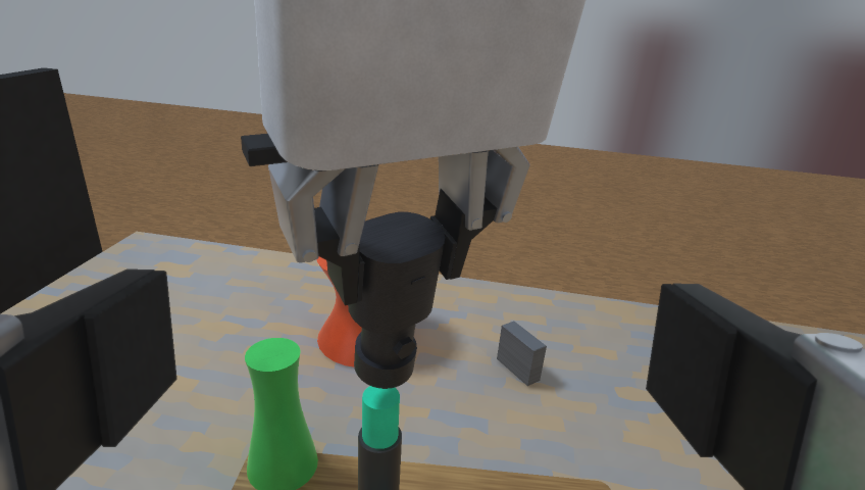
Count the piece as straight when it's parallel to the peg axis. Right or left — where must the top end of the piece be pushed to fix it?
It must be pushed to the left.
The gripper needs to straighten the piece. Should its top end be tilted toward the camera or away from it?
away
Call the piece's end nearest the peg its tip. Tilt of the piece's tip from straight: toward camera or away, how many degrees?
Away, 11°
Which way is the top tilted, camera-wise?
Toward the camera.
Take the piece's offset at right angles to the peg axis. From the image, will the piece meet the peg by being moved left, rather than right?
Yes
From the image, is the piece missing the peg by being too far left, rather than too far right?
No
